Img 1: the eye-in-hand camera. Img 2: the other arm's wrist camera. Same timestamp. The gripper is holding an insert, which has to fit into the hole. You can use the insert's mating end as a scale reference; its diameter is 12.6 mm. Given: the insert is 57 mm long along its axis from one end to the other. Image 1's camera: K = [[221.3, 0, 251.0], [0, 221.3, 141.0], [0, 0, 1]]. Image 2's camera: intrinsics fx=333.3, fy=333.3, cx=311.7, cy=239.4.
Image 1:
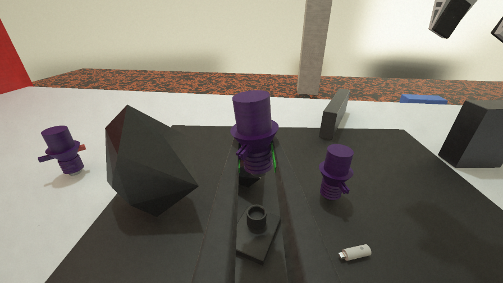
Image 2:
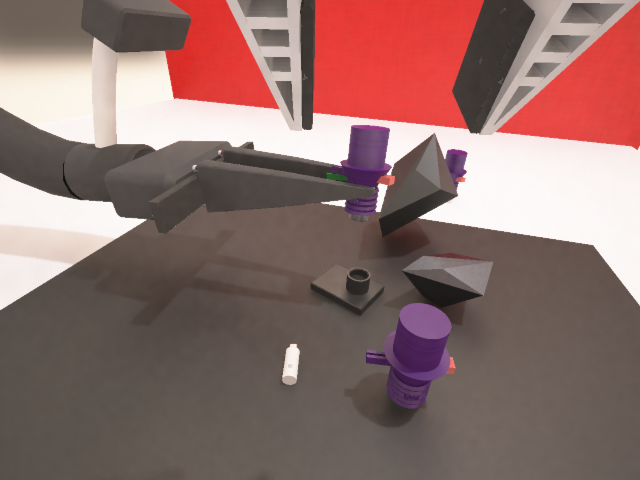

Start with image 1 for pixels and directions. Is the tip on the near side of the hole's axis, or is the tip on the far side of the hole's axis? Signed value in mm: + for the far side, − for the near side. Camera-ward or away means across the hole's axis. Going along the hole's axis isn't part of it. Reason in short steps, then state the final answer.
Image 1: tip at [259, 171], hole at [256, 211]
Image 2: tip at [358, 218], hole at [358, 274]
Let g be the gap along the axis, d the offset away from image 1's camera, and s the offset to the right in image 1
s ≈ 1.5 mm
In image 1 it looks 28.1 mm out along the axis: 0.68 g + 0.74 d = 28.1
In image 2 it looks -4.2 mm across the axis (right is positive): 0.99 d - 0.11 s = -4.2
Solving: g = 45.8 mm, d = -4.1 mm
=> -4.1
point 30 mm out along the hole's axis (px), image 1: [257, 184]
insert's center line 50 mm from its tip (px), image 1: [252, 107]
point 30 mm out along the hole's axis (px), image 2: [362, 239]
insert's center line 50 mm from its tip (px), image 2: [368, 140]
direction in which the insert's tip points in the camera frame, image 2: [-0.06, 0.90, 0.43]
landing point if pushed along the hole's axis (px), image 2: [353, 274]
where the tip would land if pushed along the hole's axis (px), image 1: [258, 215]
